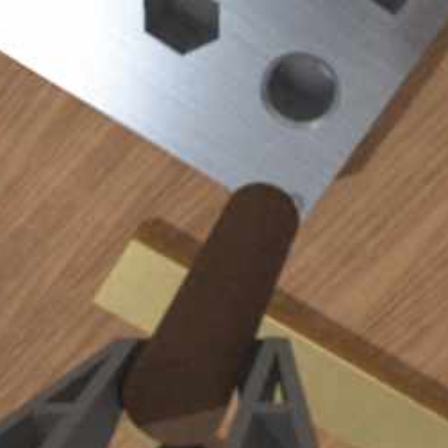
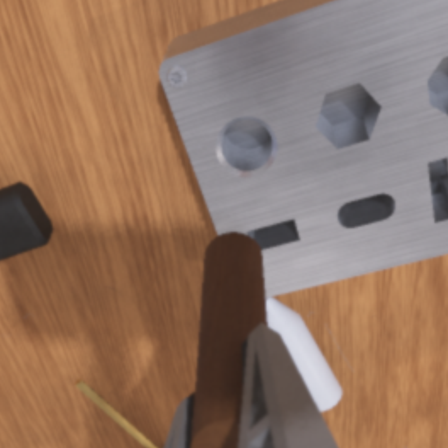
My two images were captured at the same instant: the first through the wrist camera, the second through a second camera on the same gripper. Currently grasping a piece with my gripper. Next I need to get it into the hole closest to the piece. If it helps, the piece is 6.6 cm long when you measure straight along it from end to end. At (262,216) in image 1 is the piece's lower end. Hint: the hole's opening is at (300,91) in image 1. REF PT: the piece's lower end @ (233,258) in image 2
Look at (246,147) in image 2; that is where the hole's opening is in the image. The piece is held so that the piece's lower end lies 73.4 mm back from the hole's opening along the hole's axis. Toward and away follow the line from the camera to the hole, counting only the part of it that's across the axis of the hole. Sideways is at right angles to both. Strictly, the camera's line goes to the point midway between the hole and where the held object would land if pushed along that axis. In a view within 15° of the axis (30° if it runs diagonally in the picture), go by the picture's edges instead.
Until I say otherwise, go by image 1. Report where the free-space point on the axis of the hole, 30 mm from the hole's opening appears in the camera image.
(287,131)

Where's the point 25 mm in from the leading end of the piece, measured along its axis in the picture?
(235,273)

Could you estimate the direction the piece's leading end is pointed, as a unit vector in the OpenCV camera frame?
[0.03, -0.46, 0.89]

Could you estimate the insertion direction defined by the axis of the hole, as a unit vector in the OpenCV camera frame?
[-0.02, -0.47, 0.88]

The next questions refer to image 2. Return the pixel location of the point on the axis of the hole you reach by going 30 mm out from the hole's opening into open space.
(244,187)

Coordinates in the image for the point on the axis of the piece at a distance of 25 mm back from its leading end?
(233,314)

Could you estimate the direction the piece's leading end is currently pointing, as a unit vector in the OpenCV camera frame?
[0.00, -0.64, 0.77]

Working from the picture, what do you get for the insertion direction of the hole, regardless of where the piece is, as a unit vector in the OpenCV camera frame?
[0.04, -0.67, 0.74]

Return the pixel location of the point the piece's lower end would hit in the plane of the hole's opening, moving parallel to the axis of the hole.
(241,143)

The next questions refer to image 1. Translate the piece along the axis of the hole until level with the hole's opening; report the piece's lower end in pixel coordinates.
(300,99)

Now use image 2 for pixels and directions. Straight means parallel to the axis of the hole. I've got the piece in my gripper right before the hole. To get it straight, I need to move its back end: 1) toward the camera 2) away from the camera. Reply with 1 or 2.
2

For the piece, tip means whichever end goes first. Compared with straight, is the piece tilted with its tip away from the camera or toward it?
It's tilted with its tip away from the camera.

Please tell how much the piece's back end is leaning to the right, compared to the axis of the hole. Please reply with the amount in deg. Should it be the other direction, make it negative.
2

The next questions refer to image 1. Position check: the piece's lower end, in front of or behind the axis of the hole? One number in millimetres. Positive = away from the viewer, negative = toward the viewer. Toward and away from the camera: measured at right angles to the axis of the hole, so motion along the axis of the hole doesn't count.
2.0

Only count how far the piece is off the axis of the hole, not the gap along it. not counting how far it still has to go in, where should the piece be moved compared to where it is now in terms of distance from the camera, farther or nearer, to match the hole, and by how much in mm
nearer, 2.0 mm
